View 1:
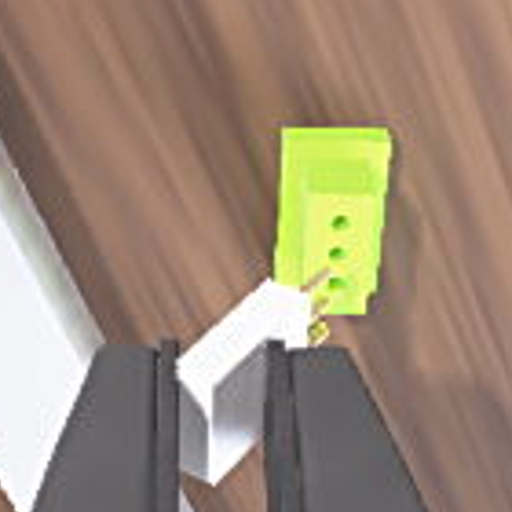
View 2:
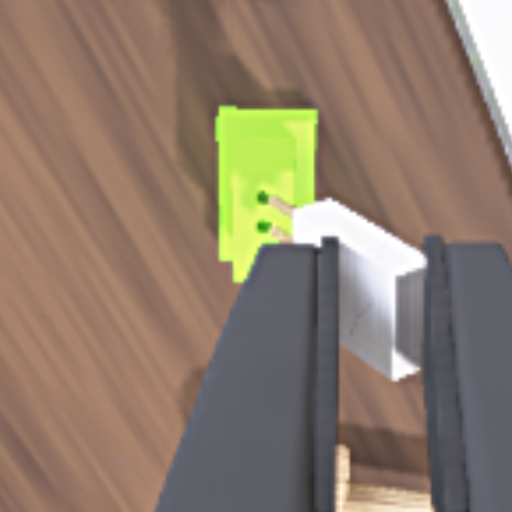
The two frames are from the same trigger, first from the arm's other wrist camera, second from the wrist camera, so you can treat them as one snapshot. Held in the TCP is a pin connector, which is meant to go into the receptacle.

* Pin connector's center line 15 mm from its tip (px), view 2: (357, 285)
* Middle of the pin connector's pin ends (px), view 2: (275, 231)
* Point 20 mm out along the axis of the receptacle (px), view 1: (354, 364)
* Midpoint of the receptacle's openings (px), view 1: (337, 255)
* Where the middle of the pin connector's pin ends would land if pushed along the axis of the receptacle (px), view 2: (276, 208)
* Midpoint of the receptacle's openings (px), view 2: (263, 227)
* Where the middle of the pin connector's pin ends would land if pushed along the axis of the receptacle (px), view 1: (322, 275)
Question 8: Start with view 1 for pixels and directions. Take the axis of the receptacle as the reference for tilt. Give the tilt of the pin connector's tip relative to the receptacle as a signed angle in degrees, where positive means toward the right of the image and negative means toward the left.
+35°
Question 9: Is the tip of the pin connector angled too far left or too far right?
Too far right
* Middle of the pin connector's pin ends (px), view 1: (325, 299)
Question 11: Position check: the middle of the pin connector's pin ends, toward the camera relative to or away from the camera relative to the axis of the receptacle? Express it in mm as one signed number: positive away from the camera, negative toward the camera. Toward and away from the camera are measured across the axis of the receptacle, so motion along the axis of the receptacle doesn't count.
2.1
